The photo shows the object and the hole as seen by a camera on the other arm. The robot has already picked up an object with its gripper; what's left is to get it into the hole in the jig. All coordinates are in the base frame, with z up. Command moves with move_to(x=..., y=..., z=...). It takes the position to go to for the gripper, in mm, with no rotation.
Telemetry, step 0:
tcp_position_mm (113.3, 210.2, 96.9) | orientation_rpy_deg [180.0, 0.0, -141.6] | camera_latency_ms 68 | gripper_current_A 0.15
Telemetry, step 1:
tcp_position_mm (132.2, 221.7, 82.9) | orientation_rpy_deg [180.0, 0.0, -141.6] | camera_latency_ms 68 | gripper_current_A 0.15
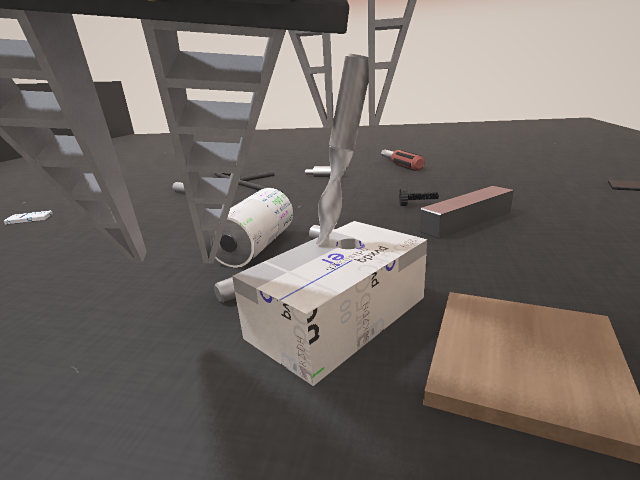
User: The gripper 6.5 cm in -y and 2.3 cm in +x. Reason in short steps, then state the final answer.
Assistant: Now at (132.2, 221.7, 82.9)
Move by (23.0, -65.0, 0.0)
x: 132.2 + 23.0 = 155.2
y: 221.7 - 65.0 = 156.7
z: 82.9 + 0.0 = 82.9
=> move_to(x=155.2, y=156.7, z=82.9)
